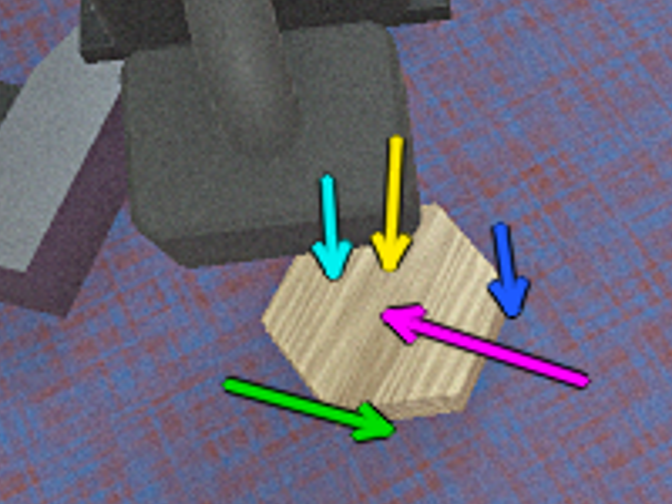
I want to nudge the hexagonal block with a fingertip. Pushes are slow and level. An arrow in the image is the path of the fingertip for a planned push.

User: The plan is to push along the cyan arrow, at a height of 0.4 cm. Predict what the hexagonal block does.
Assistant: It slides, and turns counterclockwise by about 15° (seen from above).

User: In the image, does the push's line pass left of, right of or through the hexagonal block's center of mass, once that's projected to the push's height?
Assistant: Left of it

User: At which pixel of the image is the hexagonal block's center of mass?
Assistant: (388, 312)
